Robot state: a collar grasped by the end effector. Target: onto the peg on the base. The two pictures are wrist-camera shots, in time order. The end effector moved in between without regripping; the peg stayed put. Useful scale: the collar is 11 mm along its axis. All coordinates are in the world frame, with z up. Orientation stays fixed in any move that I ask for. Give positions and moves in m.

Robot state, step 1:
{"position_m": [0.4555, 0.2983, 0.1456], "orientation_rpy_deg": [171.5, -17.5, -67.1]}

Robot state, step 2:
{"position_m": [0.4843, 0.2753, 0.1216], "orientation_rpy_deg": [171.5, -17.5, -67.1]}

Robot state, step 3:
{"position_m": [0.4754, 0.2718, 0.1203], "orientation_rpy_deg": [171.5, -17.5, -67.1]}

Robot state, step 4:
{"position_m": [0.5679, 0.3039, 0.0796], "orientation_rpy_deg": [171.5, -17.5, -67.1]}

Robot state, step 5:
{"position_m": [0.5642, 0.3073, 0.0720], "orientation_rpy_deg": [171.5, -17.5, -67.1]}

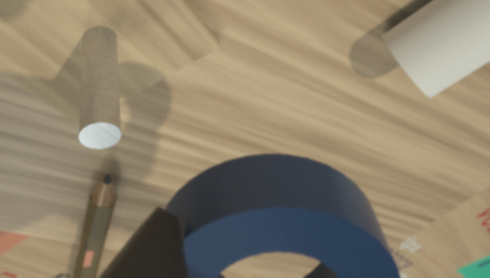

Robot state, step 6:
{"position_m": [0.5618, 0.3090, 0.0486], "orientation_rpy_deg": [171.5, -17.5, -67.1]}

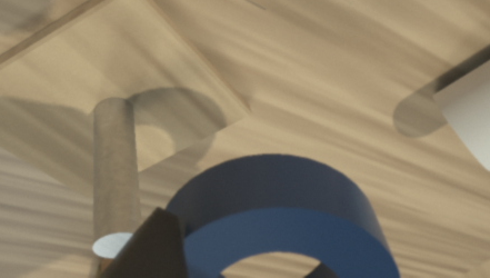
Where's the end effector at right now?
[0.5618, 0.3090, 0.0486]
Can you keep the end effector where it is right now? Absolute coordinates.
[0.5618, 0.3090, 0.0486]
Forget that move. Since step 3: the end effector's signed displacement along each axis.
[0.0864, 0.0372, -0.0717]
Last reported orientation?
[171.5, -17.5, -67.1]
